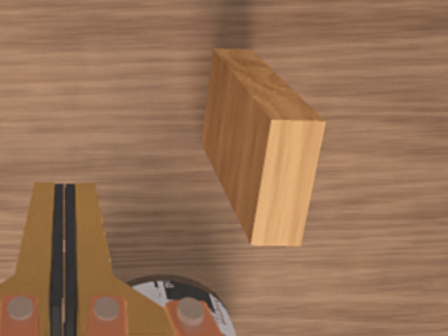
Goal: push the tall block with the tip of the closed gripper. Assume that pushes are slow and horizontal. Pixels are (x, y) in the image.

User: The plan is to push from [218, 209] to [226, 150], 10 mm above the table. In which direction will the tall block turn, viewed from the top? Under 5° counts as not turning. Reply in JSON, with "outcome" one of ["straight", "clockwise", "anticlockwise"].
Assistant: {"outcome": "straight"}
